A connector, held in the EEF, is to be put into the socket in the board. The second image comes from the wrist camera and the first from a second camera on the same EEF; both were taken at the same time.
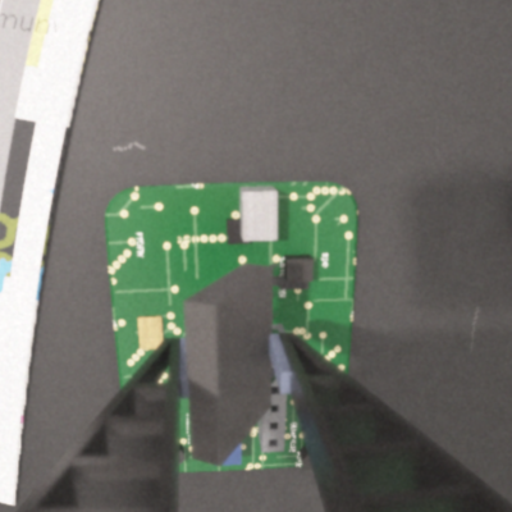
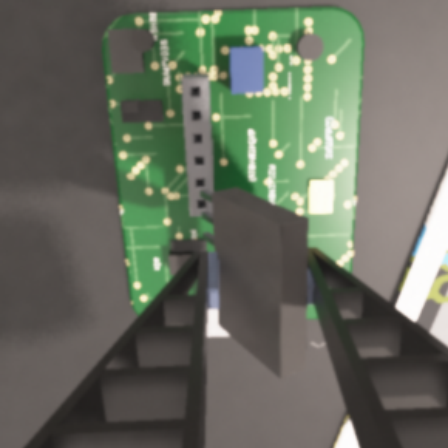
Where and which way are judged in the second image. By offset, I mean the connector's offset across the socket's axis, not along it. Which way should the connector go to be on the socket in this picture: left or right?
left
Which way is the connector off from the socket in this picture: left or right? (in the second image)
right
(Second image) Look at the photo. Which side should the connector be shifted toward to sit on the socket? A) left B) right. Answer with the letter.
A
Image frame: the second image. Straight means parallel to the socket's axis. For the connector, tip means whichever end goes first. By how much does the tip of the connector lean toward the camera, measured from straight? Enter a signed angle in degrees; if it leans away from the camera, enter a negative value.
-4°
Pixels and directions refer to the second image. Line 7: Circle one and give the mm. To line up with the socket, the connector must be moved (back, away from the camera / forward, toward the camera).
Forward, toward the camera, 21.4 mm
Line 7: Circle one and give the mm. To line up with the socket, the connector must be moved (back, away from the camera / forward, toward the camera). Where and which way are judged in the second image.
Forward, toward the camera, 21.4 mm
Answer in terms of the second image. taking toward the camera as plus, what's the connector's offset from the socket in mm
-21.4 mm
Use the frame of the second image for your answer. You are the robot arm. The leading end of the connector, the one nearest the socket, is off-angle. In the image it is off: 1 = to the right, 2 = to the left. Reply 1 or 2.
2
